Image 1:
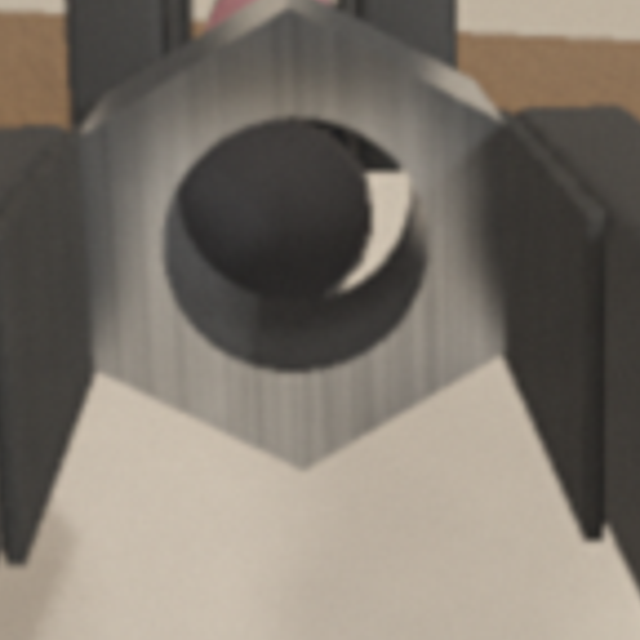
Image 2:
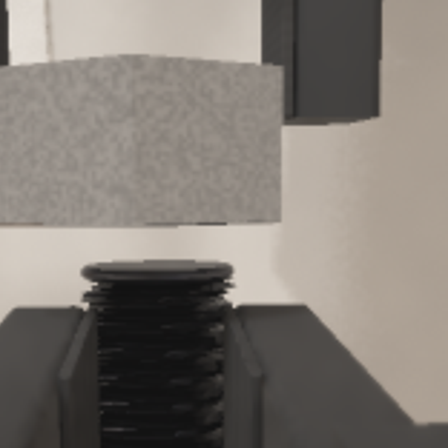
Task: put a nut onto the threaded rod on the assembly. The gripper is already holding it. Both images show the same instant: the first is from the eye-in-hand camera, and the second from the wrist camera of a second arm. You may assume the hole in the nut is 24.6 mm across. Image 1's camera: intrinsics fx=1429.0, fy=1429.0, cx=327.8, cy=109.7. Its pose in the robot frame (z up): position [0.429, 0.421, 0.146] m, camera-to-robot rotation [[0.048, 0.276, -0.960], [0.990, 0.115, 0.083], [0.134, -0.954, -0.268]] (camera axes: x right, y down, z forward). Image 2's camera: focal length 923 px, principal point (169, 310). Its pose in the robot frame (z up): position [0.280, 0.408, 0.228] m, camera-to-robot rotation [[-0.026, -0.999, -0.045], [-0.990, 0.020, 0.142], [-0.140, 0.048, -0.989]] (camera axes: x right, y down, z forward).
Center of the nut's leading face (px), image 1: (293, 190)
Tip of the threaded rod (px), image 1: (268, 218)
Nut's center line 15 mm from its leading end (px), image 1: (295, 230)
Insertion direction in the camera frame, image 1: [-0.03, -0.20, 0.98]
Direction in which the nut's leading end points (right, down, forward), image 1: [-0.03, -0.20, 0.98]
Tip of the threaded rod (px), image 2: (157, 264)
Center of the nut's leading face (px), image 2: (137, 222)
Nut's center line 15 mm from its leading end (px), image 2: (135, 117)
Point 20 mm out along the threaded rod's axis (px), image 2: (155, 129)
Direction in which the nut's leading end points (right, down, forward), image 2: [0.01, 0.99, 0.12]
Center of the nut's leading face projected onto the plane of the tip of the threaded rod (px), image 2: (137, 267)
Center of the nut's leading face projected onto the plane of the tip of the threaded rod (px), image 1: (293, 174)
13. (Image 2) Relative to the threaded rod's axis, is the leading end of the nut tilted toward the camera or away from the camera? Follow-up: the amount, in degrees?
0°
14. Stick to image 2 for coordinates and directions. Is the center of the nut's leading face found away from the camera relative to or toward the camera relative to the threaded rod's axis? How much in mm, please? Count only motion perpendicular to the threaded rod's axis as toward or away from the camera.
4.9 mm toward
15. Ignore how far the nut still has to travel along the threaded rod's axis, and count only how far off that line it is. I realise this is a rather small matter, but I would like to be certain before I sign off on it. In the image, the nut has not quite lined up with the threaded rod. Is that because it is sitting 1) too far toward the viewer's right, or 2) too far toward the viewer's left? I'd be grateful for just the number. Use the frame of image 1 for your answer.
1
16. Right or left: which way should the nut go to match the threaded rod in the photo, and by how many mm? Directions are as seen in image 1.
Left, 2.7 mm
